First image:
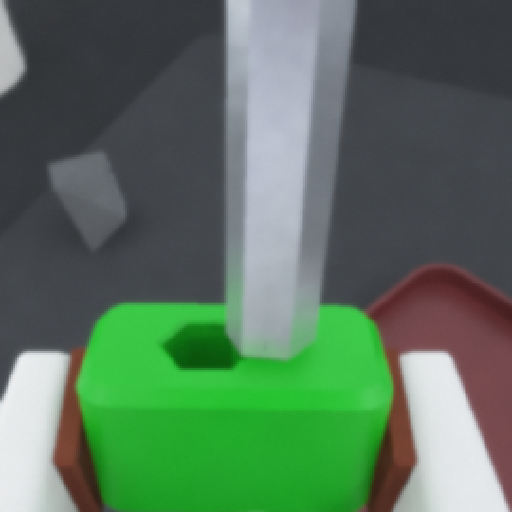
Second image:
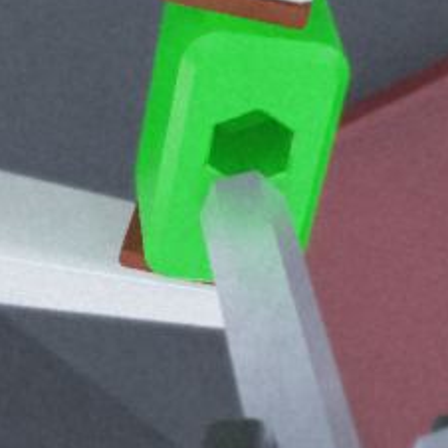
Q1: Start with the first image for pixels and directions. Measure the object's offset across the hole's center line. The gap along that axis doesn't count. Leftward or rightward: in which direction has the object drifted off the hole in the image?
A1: Rightward

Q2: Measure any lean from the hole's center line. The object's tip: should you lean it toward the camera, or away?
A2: away

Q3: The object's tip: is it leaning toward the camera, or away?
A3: toward

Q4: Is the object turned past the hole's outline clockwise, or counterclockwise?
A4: clockwise
